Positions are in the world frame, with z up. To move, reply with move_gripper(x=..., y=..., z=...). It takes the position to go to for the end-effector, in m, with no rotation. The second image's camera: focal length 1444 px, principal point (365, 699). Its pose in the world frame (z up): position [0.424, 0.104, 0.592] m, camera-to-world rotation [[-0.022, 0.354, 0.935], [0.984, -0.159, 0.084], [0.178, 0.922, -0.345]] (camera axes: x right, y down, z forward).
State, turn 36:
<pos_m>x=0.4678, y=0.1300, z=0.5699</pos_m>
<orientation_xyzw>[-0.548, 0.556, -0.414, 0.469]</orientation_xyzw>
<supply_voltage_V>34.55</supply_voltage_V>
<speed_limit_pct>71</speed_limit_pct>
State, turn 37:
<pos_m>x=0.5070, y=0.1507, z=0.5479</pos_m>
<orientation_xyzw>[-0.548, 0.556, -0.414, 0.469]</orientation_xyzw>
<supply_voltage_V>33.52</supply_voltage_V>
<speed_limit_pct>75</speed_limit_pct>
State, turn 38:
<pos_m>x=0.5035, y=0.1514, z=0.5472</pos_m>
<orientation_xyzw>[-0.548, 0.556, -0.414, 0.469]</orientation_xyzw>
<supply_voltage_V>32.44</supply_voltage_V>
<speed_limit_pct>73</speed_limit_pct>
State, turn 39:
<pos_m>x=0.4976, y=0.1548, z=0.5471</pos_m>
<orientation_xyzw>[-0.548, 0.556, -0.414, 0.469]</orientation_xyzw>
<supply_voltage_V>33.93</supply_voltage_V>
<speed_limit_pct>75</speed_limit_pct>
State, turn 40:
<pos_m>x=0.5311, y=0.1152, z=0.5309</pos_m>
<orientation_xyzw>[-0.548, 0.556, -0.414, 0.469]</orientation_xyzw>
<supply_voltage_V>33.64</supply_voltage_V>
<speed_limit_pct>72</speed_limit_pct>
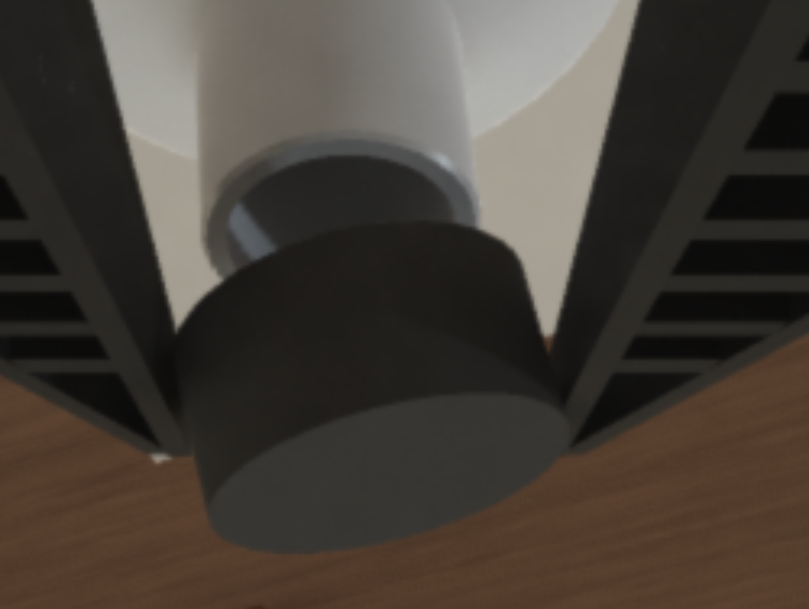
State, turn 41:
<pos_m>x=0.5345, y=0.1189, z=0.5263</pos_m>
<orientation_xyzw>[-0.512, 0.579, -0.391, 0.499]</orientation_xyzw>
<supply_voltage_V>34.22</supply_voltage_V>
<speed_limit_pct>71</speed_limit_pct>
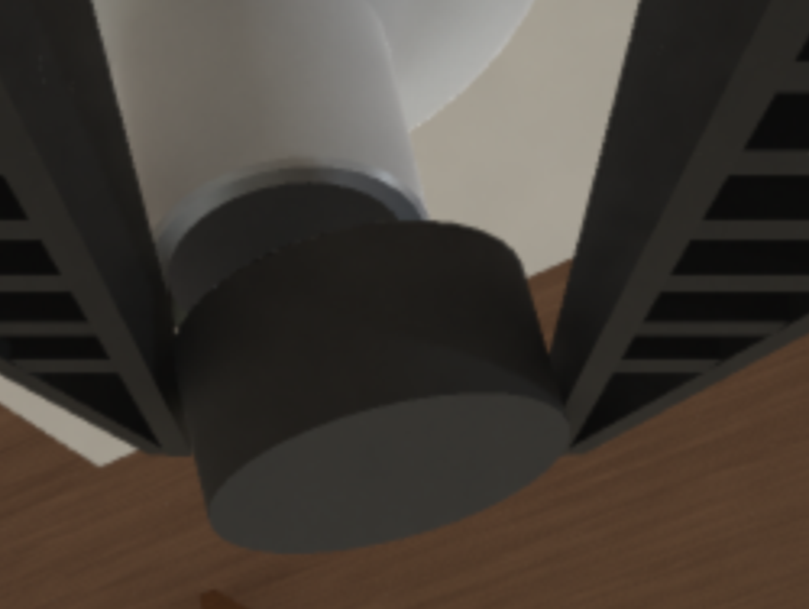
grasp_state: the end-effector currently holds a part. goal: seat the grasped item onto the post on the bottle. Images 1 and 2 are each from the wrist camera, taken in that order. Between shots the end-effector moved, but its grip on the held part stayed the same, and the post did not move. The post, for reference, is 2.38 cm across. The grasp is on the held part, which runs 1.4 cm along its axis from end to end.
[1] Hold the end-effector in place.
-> move_gripper(x=0.5345, y=0.1189, z=0.5263)
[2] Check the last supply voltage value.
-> 34.22 V
